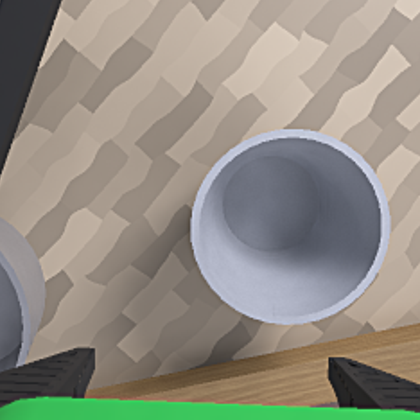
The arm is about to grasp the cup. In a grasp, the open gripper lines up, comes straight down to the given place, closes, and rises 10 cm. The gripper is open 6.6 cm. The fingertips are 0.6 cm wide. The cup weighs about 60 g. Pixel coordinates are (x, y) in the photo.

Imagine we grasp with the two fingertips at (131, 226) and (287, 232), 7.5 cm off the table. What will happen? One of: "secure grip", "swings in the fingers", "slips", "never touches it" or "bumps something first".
never touches it
